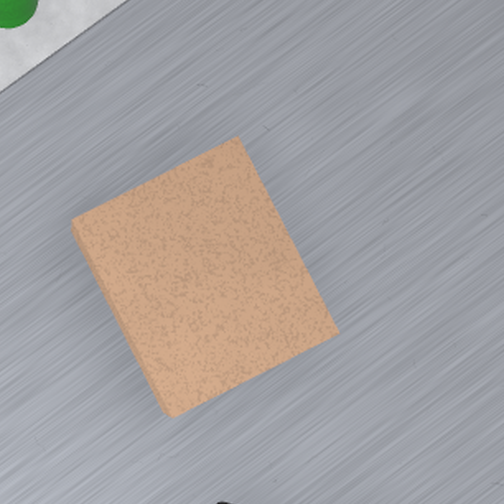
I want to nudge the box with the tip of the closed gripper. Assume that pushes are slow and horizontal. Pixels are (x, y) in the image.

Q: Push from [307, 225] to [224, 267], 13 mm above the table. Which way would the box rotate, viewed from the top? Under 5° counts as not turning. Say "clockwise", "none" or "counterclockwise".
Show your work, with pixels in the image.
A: In the image, it goes mostly left.
The center of mass is at [199, 279].
The push's line passes through the center of mass.
Pushing left, through the center of mass, slides it with almost no turn.
Answer: none
